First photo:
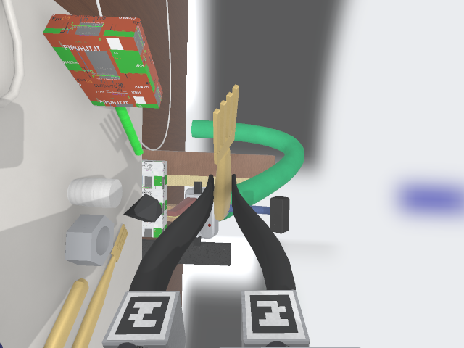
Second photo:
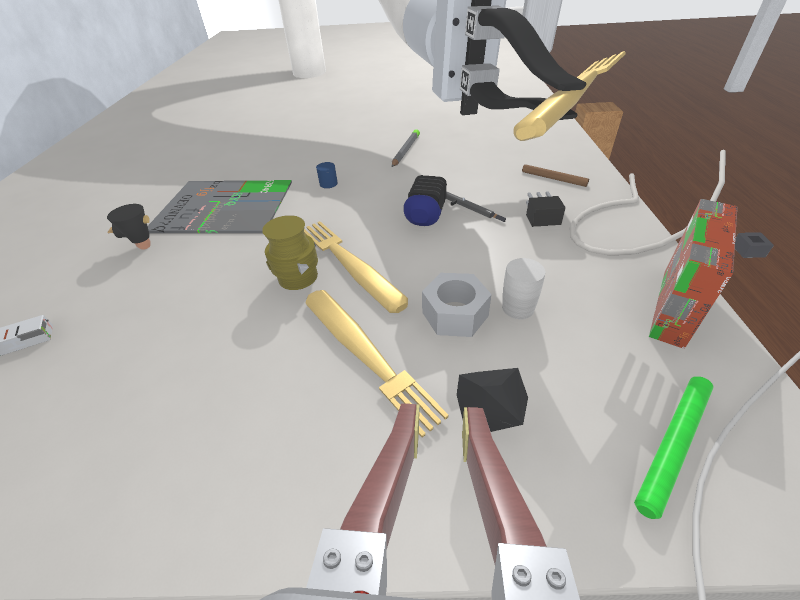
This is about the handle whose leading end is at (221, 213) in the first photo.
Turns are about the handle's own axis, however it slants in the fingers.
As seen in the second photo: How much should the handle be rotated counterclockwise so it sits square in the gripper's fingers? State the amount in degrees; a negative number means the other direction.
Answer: -29
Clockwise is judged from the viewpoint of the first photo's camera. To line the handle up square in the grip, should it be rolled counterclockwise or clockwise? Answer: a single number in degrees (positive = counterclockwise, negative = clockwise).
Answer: 29
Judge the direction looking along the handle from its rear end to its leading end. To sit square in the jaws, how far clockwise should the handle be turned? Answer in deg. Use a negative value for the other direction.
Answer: -29
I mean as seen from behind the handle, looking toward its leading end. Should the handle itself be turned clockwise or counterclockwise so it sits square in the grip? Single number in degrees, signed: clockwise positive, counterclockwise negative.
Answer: -29
